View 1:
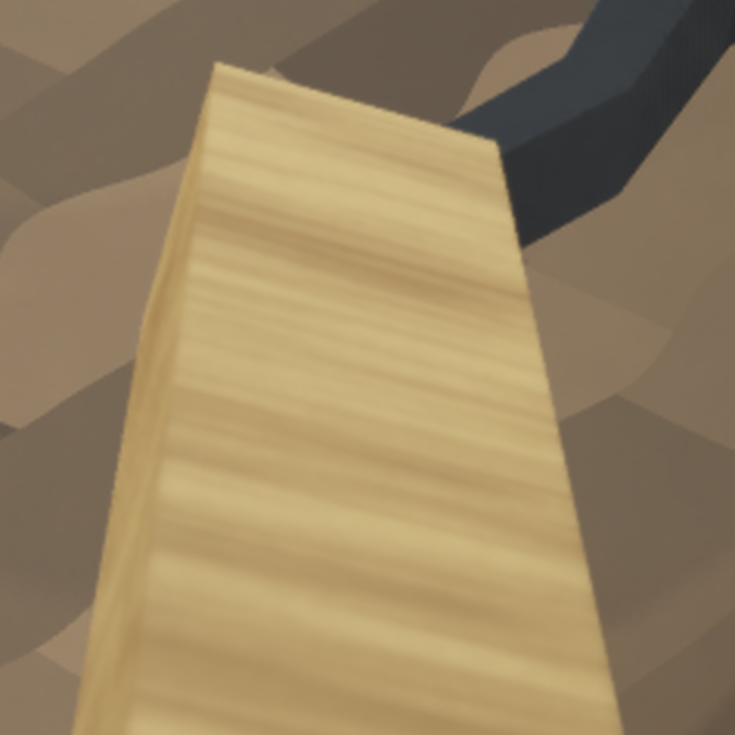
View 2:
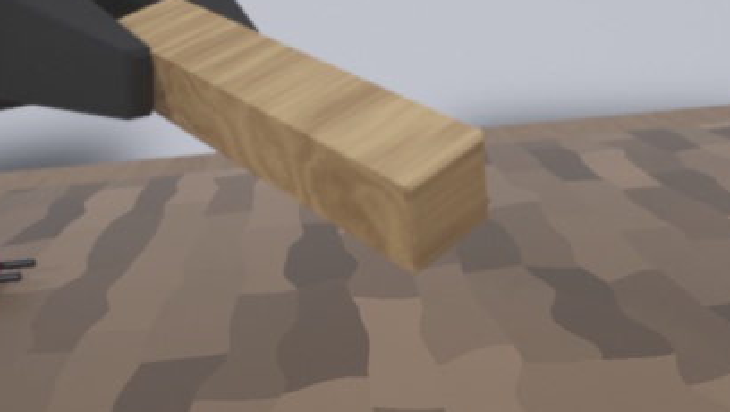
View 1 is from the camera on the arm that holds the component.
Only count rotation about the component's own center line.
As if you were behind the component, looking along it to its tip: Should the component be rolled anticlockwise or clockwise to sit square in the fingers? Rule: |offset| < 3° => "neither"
anticlockwise
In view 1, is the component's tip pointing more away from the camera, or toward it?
away
